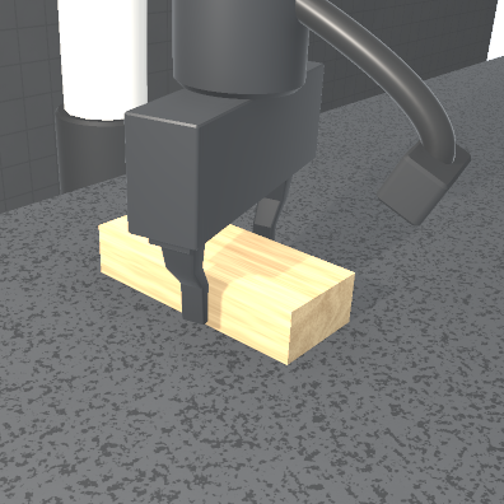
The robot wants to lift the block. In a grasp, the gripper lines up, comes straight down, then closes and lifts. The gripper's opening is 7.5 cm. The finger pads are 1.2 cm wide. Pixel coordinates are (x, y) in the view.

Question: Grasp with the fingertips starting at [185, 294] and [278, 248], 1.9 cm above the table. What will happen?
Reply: It's held firmly, and lifts cleanly.
